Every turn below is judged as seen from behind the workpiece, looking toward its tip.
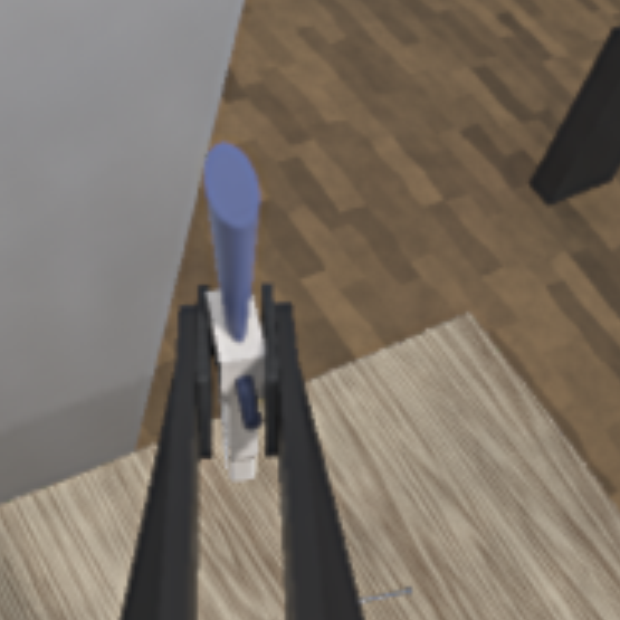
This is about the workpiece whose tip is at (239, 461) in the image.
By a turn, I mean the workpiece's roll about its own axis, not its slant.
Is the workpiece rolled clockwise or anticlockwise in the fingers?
Anticlockwise
